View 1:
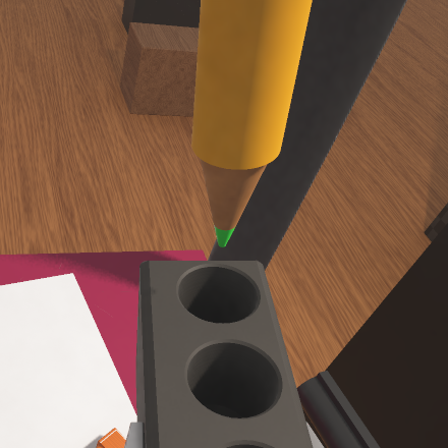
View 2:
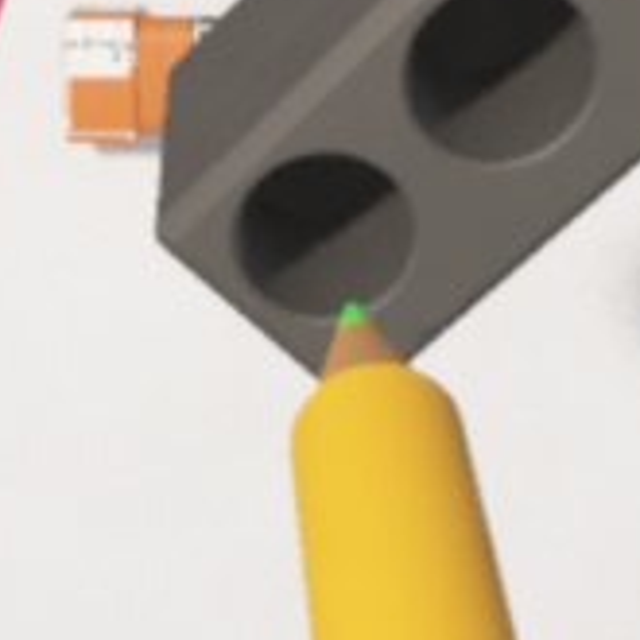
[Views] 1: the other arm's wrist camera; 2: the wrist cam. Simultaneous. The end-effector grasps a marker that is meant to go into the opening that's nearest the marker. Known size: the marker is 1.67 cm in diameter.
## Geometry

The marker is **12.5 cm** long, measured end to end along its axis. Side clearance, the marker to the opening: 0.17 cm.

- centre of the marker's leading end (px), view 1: (222, 244)
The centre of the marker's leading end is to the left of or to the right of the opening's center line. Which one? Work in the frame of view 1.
left
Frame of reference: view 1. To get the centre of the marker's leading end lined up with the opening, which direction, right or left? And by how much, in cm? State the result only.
0.1 cm right
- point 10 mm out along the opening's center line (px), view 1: (223, 263)
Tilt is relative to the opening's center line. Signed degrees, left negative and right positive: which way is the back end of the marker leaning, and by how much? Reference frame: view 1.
-2°
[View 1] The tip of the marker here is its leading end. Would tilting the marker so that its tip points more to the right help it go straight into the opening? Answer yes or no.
no
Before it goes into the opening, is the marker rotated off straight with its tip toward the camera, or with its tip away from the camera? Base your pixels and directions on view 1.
It's rotated with its tip away from the camera.
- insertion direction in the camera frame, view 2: [0.05, -0.60, 0.80]
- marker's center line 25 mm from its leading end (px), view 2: (376, 438)
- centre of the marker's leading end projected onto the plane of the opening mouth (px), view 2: (346, 239)
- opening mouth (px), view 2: (324, 239)
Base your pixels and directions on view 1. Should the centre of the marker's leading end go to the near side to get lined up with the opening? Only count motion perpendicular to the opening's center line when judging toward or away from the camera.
no
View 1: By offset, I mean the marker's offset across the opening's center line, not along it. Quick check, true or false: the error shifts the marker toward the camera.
True
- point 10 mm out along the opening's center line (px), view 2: (327, 280)
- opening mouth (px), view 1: (217, 291)
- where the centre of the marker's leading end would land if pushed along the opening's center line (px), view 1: (211, 296)
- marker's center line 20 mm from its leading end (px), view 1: (232, 168)
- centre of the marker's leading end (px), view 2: (353, 310)
